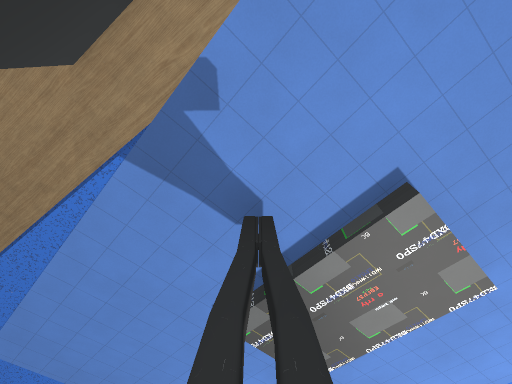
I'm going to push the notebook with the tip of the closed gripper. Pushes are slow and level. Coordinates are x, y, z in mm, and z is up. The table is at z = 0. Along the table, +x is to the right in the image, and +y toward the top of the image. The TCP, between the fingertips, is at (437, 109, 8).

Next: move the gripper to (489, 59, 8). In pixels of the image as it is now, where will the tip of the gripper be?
(337, 289)

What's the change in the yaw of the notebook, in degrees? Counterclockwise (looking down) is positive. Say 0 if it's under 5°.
0
